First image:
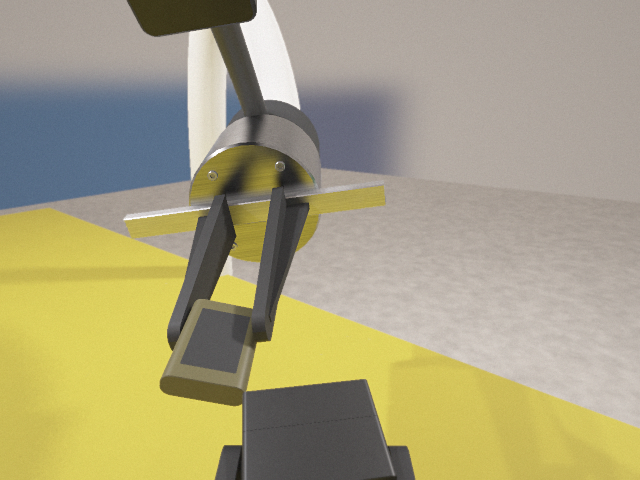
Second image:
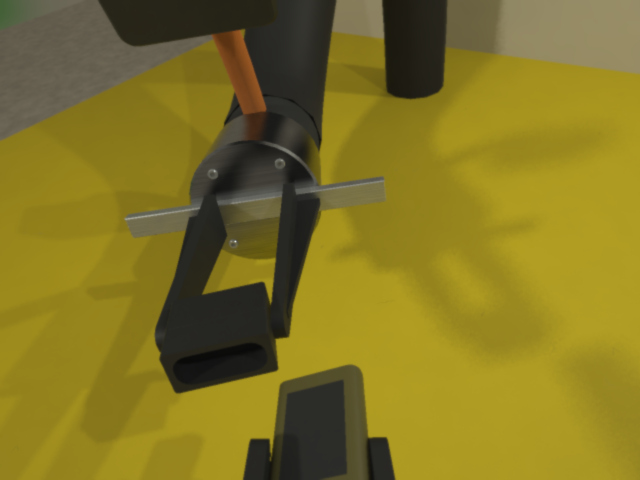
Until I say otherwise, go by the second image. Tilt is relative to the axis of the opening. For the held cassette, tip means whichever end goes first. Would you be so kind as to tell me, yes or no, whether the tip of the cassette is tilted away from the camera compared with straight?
No

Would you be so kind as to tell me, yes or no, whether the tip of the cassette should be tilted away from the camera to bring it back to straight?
Yes

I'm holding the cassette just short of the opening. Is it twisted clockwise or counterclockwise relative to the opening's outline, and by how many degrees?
Counterclockwise, 12 degrees.

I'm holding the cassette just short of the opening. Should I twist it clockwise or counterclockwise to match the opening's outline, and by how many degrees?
Clockwise, 12 degrees.

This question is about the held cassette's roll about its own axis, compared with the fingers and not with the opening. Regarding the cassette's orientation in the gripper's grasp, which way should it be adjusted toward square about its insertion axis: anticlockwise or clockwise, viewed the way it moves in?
Clockwise

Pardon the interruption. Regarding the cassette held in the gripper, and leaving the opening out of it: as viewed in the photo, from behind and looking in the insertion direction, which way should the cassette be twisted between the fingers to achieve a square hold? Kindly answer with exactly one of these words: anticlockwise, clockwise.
clockwise

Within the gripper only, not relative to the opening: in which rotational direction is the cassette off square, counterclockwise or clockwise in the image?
Counterclockwise

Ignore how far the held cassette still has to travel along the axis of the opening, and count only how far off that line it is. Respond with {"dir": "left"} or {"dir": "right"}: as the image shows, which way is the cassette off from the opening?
{"dir": "right"}

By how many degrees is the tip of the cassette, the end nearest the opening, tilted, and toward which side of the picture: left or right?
10° to the right

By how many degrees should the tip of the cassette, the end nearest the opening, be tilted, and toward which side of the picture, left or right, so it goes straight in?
10° to the left

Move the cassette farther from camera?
Yes
